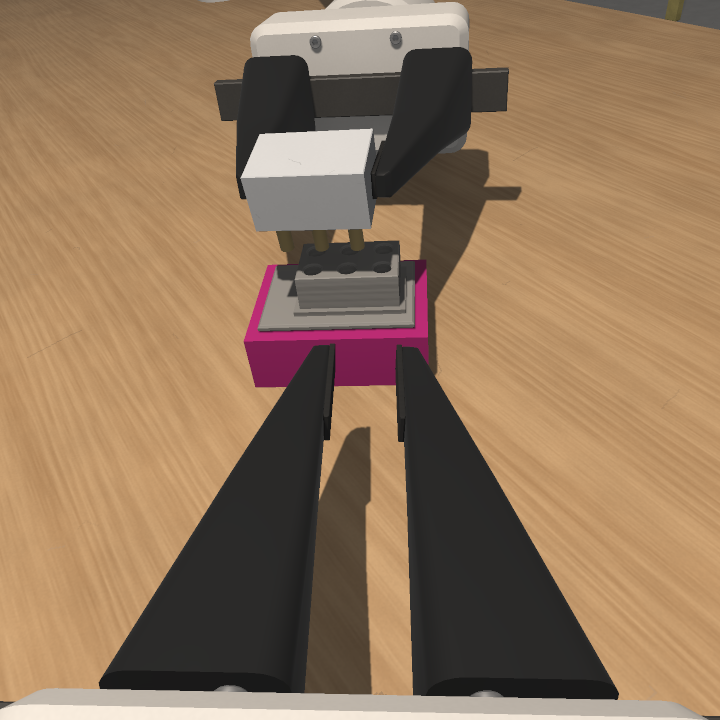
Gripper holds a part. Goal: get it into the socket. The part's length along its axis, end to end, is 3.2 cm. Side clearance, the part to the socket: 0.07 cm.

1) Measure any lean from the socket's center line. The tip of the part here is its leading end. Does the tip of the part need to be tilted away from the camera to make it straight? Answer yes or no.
no
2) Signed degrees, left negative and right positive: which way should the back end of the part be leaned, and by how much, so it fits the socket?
+2.9°
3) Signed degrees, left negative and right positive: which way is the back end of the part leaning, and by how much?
-2.9°
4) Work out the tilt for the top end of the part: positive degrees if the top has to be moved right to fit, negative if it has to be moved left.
+2.9°
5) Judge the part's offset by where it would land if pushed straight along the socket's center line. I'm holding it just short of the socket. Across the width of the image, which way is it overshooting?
To the left.
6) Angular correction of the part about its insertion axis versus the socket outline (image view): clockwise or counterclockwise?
counterclockwise
